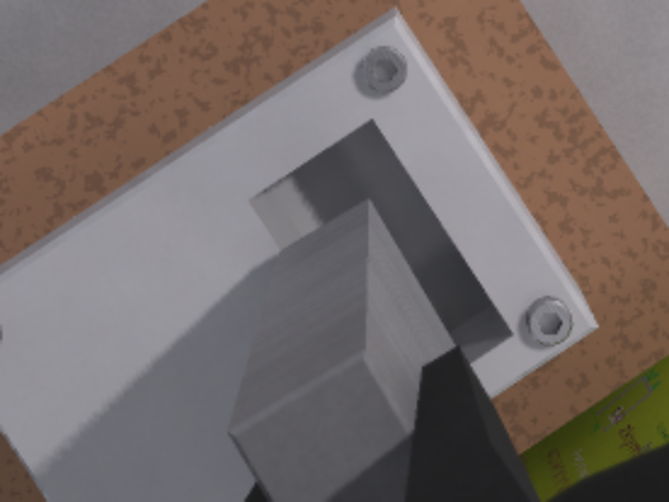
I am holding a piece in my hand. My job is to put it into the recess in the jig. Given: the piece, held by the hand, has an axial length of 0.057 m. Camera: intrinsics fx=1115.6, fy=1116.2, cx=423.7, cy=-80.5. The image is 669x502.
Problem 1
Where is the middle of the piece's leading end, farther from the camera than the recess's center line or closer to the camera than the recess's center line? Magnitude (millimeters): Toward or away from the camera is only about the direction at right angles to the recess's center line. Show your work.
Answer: Leading end at [379, 316], recess at [381, 267]
Gap along the axis ≈ 4.3 mm
Pushed straight in, it lands at [379, 306]
Its miss has a component of 38.2 px farther from the camera
Scale that way ≈ 6.91 px/mm
Offset = 38.2 / 6.91 = 5.5 mm
So: Farther, 5.5 mm
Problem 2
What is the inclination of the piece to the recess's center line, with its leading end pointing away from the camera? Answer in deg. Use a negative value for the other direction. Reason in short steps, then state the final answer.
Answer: If it were straight, the piece would be seen about 19° from end-on
It's seen about 19° from end-on
Its tail end leans 19 - 19 = 0°
So: 0
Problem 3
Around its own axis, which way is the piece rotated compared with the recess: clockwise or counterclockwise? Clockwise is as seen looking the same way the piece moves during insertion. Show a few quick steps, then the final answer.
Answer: Across its leading end, its midline runs from [338, 340] to [419, 292]
Matched to the recess, that would run from [340, 342] to [418, 290]
So it's rolled about 3° clockwise
So: Clockwise
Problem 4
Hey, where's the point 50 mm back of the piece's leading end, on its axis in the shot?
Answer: [381, 497]
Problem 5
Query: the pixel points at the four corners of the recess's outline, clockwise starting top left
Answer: [247, 200], [372, 118], [514, 334], [390, 417]
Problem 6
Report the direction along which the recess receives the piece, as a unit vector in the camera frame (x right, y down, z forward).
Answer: [-0.03, 0.00, 1.00]
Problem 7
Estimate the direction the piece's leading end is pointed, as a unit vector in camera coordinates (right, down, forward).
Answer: [-0.04, 0.01, 1.00]
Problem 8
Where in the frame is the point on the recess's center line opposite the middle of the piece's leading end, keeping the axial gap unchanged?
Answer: [380, 277]
